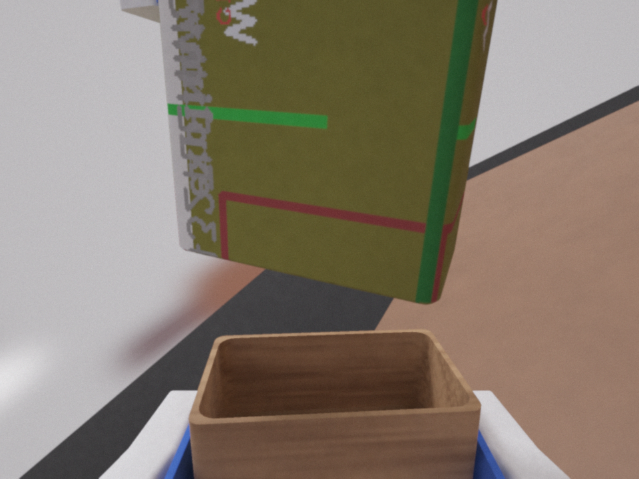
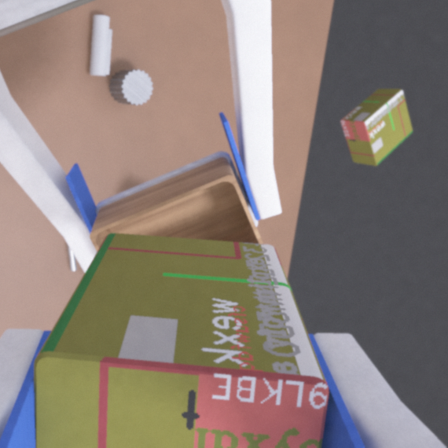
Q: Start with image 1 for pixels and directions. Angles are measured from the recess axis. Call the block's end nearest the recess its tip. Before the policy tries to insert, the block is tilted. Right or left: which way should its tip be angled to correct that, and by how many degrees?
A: Right, 2 degrees
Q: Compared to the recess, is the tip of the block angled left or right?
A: Left.
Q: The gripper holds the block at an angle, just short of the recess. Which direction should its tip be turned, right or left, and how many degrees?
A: Right, 2 degrees
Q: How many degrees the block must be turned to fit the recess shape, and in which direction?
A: 27° counterclockwise
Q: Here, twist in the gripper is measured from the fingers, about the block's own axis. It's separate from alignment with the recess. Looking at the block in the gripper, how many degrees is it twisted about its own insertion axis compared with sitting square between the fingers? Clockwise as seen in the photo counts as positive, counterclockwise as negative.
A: 2°
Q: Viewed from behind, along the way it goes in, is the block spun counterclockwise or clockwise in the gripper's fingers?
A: clockwise
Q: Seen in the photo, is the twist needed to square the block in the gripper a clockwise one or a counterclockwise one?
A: It's a counterclockwise twist.
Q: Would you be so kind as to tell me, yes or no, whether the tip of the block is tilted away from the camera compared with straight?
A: Yes
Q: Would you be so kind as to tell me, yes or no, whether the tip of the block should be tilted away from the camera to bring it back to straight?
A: No
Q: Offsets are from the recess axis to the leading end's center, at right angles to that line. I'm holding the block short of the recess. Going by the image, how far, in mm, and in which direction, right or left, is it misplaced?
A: 2.4 mm, left
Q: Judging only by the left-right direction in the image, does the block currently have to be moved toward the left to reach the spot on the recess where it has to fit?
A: No
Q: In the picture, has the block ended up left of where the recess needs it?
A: Yes
